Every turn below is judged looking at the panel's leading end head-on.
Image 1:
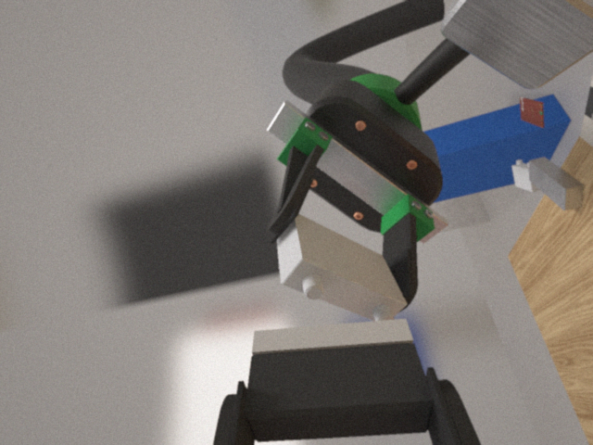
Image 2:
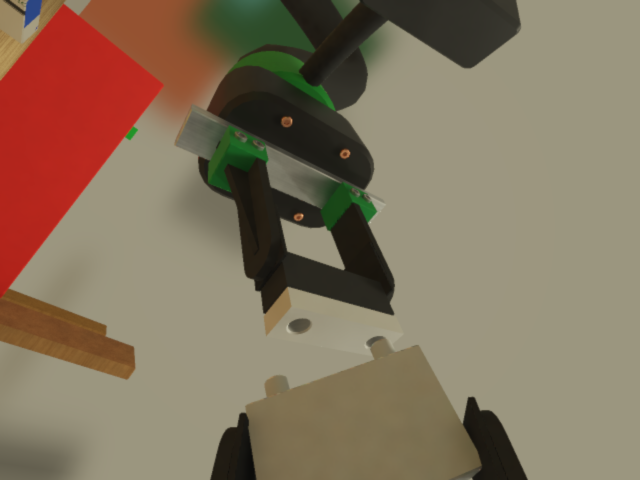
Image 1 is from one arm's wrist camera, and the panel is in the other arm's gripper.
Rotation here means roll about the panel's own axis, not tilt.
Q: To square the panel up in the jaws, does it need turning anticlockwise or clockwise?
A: Clockwise
